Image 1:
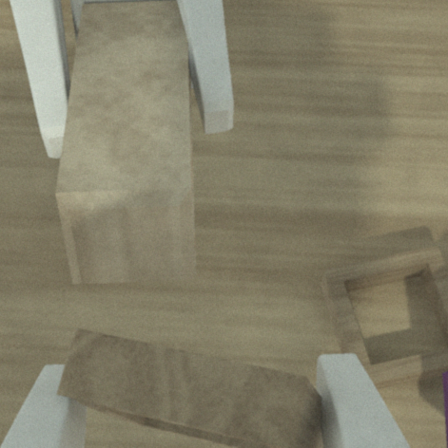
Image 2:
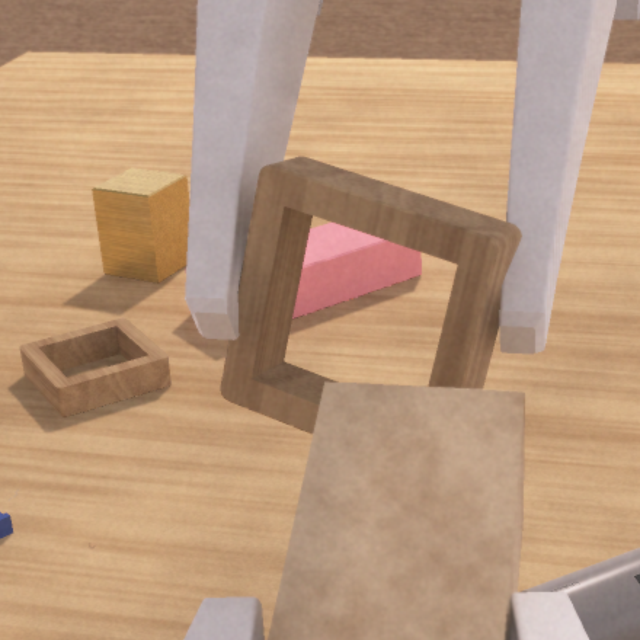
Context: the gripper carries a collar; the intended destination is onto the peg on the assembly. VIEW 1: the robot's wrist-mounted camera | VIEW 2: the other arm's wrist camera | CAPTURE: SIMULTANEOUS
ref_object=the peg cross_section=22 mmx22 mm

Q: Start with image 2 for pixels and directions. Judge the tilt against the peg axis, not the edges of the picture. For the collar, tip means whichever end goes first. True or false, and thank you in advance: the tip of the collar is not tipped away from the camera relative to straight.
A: True

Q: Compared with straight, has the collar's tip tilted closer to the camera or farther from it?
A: Closer to the camera.

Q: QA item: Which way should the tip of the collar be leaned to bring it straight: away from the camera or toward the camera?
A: The tip should be leaned 26° away from the camera.

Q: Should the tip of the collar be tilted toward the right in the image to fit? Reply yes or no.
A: yes

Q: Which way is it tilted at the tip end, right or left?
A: left

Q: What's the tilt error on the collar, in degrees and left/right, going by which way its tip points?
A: 21° left

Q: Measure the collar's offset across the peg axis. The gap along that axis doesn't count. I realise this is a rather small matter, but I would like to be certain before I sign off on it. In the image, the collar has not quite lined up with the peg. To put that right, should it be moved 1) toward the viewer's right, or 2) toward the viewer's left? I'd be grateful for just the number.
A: 1

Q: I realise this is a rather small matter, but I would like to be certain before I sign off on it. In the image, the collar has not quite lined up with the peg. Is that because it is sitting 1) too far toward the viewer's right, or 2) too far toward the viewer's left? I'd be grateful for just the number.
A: 2

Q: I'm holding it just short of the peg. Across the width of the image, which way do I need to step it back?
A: To the right.

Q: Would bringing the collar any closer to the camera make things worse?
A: No
